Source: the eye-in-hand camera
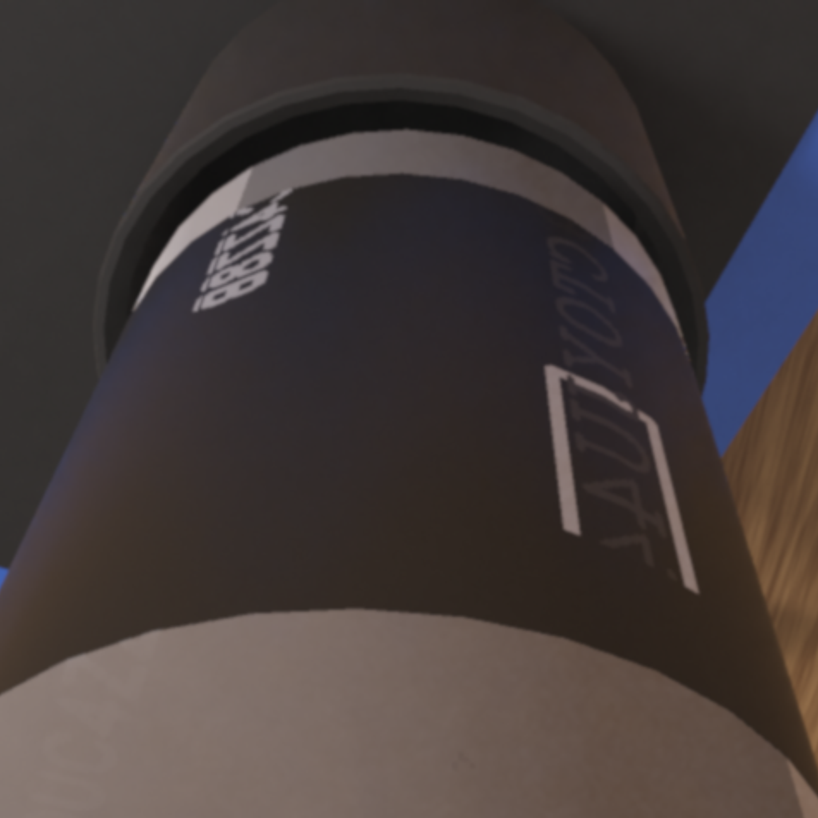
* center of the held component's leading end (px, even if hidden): x=409, y=382
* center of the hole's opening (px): x=402, y=377
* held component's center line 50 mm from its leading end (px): x=386, y=718
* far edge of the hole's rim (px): x=388, y=579
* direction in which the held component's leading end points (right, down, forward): [0.00, -0.57, 0.82]
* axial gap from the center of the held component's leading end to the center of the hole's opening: 3 mm
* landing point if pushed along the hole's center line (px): x=409, y=370
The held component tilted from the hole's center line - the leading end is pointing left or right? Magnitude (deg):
right, 0.1°
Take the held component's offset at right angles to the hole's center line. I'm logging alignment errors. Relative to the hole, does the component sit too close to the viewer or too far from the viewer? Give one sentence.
It sits too close to the viewer.
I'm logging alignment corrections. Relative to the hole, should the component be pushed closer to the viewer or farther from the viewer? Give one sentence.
It should be pushed farther from the viewer.
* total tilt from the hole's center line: 0.1°
